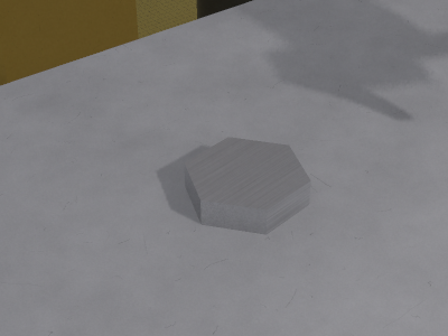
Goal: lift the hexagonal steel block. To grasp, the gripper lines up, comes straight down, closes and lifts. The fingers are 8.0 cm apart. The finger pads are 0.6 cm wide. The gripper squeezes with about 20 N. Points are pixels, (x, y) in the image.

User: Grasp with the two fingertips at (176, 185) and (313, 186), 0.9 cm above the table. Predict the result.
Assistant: It's held firmly, and lifts cleanly.
